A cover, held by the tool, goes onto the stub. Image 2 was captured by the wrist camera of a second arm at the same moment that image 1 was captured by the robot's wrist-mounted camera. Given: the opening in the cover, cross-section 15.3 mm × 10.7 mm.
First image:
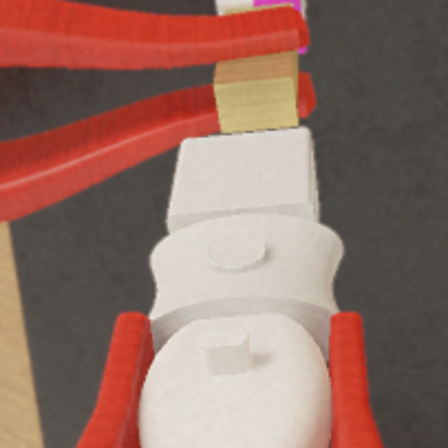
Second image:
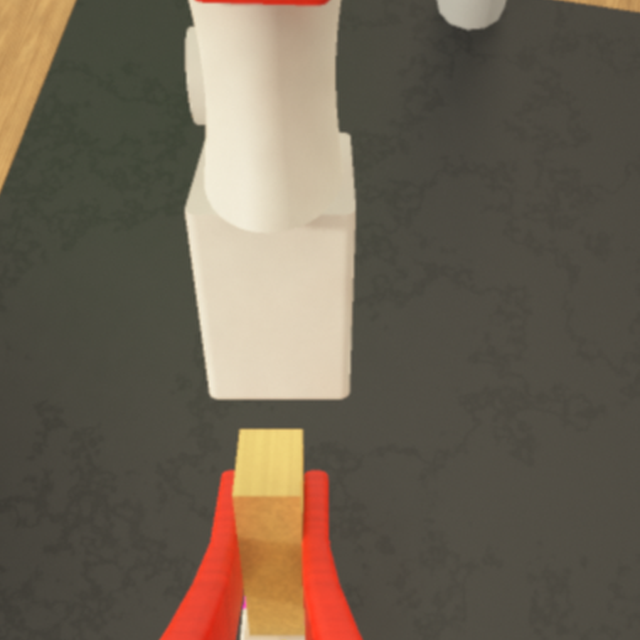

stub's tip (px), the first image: (256,105)
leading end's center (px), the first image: (251,177)
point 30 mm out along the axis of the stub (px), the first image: (250,193)
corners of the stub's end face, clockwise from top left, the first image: (213,84), (292,77), (298,126), (221,133)
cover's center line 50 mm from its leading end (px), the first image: (238,383)
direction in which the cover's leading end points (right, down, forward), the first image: [-0.01, -0.62, 0.79]
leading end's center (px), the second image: (282,348)
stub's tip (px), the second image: (269,461)
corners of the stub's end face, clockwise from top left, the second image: (240,429), (302,429), (300,495), (232,495)
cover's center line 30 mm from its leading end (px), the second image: (271,95)
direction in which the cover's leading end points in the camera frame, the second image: [0.00, 0.71, 0.70]
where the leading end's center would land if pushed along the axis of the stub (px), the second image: (287,463)
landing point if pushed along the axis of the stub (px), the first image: (255,120)
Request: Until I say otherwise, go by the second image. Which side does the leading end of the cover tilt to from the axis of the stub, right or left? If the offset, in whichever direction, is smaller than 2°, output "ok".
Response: ok
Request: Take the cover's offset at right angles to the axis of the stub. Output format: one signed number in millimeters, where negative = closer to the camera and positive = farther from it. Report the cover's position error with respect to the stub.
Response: -1
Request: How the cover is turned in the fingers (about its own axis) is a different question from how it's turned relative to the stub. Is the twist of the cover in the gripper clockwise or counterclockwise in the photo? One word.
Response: counterclockwise
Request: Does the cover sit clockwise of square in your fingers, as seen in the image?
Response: No
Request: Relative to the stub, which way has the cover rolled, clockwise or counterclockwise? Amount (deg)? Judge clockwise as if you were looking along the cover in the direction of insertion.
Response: 0°
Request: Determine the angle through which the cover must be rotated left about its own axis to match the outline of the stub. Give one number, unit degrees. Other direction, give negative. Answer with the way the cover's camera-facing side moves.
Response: 0
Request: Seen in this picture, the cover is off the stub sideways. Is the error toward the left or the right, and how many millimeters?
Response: Toward the right, 3 mm
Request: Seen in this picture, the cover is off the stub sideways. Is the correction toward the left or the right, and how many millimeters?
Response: Toward the left, 3 mm
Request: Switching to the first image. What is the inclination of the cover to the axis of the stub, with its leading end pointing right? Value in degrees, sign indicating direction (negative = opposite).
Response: 0
